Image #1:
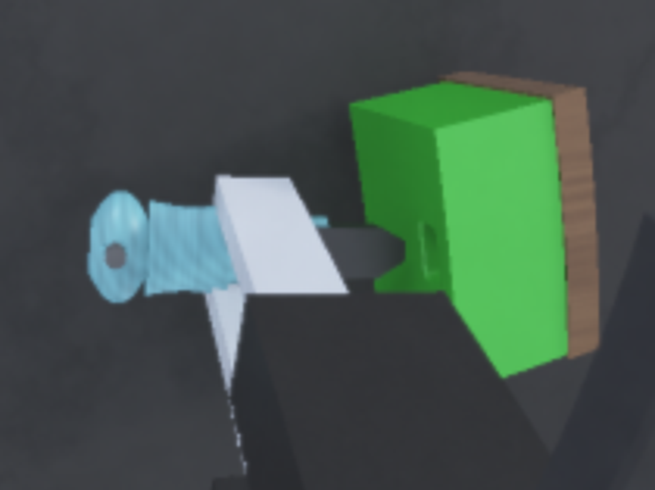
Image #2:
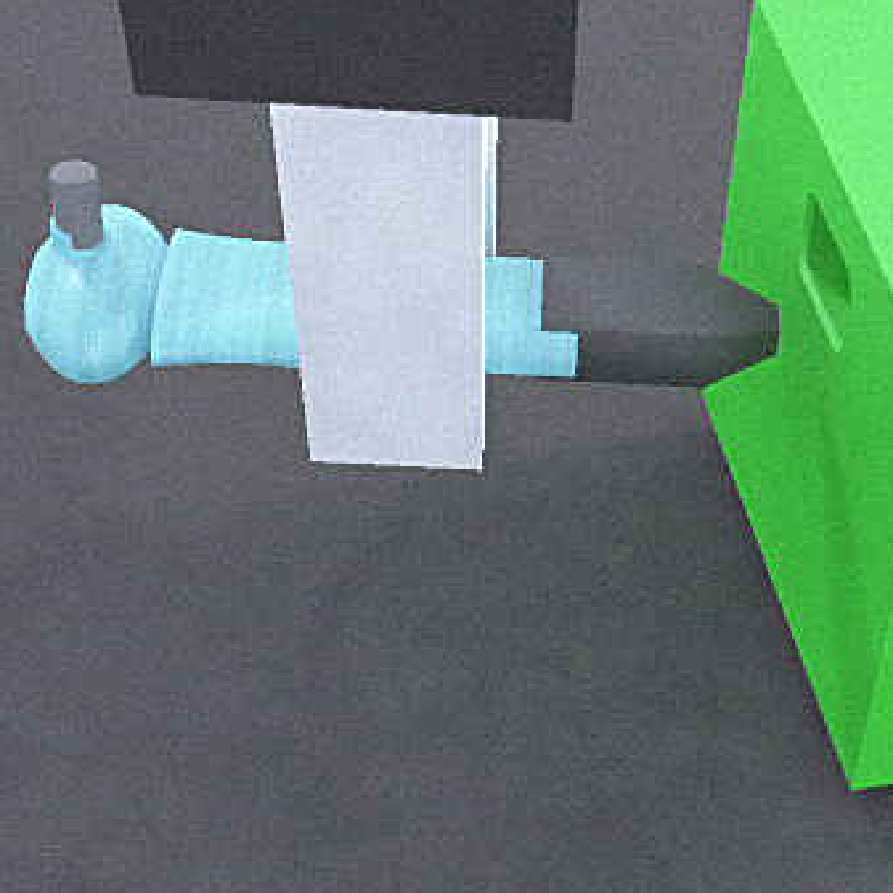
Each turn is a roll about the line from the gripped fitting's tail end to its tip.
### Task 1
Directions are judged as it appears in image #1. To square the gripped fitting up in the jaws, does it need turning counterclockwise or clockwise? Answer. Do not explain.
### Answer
Clockwise
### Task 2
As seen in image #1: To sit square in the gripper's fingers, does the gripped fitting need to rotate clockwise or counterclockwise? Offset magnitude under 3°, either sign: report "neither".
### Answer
Clockwise
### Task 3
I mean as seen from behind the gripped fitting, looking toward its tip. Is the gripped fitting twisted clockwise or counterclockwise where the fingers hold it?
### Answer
Counterclockwise
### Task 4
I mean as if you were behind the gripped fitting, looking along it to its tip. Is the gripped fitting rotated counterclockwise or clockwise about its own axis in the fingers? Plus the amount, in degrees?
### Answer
Counterclockwise, 20°
